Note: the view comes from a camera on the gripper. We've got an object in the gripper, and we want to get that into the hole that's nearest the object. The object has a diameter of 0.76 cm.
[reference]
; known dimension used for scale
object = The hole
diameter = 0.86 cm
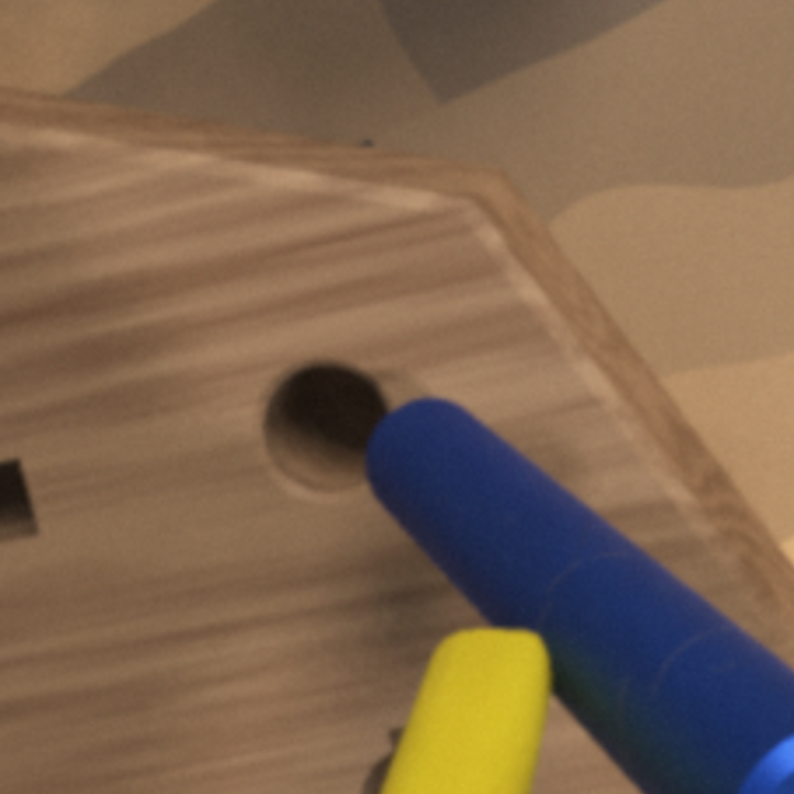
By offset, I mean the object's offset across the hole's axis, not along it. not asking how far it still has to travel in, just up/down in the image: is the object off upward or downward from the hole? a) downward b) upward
b

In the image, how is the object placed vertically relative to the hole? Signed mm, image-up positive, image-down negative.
+1.0 mm

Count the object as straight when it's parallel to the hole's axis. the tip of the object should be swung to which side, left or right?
right

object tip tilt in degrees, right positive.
-25

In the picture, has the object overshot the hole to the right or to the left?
It has overshot to the right.

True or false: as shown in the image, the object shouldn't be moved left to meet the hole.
False
